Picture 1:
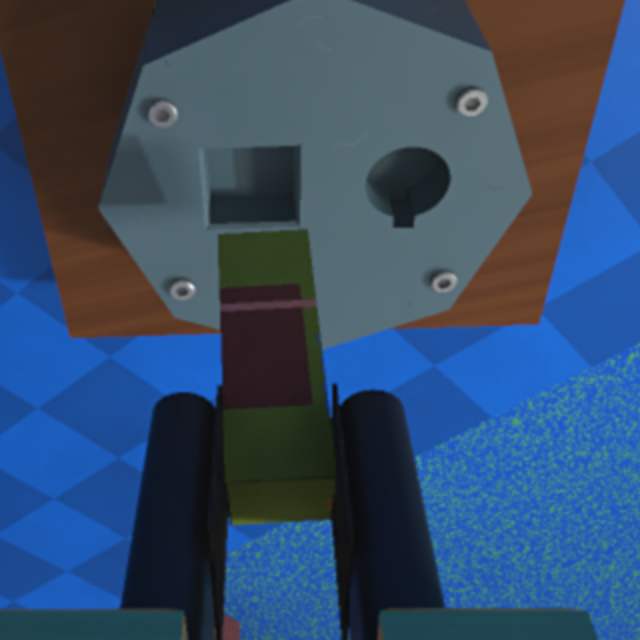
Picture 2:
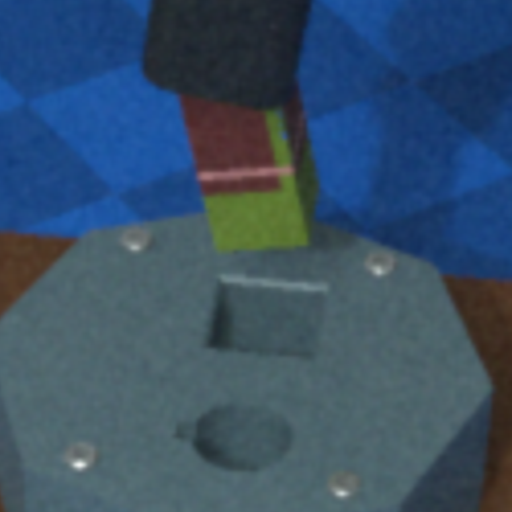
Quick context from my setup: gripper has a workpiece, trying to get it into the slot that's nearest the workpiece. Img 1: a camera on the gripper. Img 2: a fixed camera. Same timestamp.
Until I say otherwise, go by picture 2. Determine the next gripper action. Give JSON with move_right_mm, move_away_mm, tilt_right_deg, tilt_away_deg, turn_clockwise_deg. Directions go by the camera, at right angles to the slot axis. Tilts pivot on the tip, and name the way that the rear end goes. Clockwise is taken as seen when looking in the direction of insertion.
{"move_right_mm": 0.2, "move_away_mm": 1.9, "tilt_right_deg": 12, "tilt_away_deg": 1, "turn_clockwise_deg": 0}
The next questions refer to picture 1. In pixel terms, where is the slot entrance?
[251, 188]
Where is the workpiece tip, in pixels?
[263, 258]
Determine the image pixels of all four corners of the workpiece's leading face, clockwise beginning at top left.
[217, 232], [307, 227], [305, 282], [222, 287]
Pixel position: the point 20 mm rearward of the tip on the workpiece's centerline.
[270, 356]
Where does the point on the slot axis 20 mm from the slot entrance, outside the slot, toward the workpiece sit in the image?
[252, 253]
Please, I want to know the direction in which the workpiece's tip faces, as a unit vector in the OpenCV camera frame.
[-0.04, -0.79, 0.61]
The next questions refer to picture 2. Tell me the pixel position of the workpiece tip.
[268, 219]
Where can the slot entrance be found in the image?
[266, 316]
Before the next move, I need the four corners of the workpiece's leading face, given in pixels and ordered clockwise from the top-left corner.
[229, 193], [320, 186], [309, 247], [217, 253]
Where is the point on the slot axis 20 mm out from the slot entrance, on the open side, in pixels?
[270, 220]
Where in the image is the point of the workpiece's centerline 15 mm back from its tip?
[251, 144]
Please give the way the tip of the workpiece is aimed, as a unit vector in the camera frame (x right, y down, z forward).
[0.21, 0.65, 0.74]
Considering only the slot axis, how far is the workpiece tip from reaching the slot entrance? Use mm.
21.6 mm
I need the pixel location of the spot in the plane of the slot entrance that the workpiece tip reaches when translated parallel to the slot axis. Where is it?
[265, 323]
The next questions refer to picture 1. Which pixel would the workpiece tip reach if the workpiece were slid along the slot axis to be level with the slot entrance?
[260, 188]
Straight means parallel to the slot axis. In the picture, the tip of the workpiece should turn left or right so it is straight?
right
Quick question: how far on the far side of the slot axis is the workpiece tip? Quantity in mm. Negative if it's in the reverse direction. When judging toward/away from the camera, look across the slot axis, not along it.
0.0
